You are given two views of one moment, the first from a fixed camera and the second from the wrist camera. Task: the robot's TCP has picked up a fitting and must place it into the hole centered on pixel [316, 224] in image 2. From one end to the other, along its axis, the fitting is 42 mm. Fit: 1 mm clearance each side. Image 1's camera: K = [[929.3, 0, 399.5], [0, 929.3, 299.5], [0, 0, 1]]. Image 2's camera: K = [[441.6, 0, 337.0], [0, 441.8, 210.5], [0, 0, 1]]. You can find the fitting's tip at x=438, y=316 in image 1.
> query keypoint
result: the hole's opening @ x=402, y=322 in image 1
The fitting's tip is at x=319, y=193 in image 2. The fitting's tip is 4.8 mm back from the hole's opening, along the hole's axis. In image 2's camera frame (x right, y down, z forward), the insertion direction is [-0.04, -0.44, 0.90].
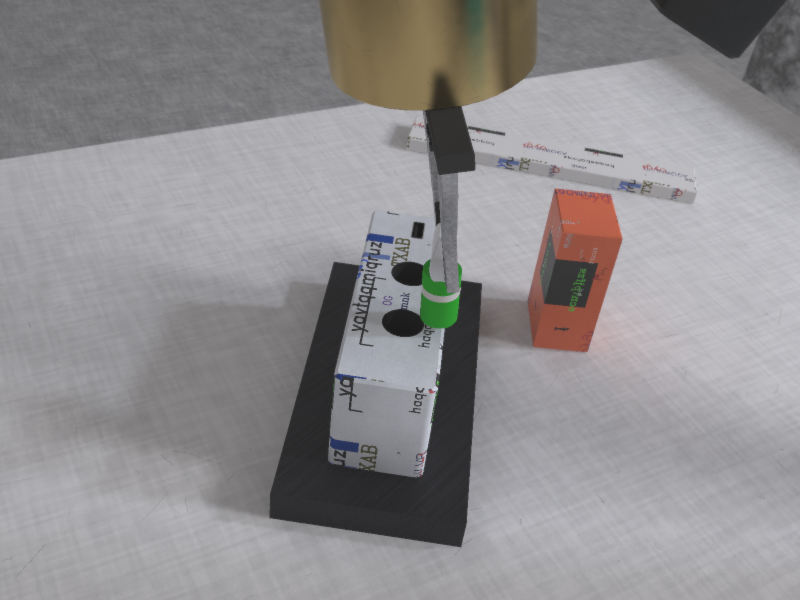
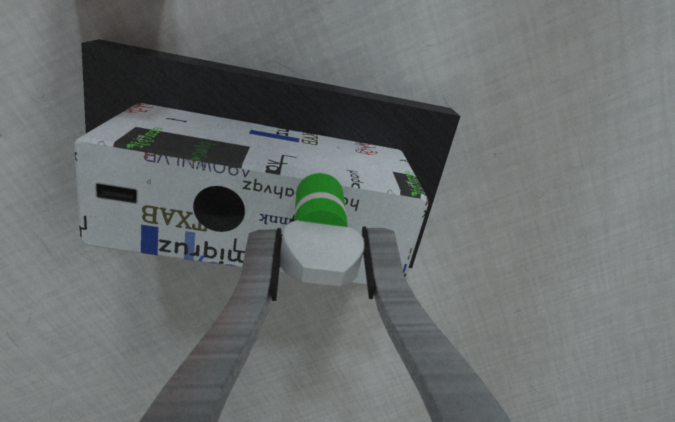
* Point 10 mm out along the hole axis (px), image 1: x=405, y=303
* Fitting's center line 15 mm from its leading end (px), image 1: x=441, y=287
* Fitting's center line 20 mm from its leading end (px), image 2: x=320, y=226
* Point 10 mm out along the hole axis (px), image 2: x=316, y=239
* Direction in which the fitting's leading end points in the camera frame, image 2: [-0.05, -0.49, 0.87]
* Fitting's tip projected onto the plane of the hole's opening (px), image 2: x=319, y=187
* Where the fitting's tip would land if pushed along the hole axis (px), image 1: x=436, y=325
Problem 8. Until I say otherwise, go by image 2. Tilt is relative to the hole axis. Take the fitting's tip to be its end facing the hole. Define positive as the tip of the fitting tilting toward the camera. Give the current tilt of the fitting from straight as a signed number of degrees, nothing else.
3.7
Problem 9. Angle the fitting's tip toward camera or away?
away
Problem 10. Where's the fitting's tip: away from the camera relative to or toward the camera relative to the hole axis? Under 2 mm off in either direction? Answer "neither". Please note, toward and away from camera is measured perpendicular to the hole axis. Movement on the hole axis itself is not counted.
Toward
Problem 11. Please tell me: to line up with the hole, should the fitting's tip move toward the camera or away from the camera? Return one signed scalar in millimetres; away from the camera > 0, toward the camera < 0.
13.6
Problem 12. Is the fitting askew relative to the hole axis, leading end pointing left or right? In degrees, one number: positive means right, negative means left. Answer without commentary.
-0.8
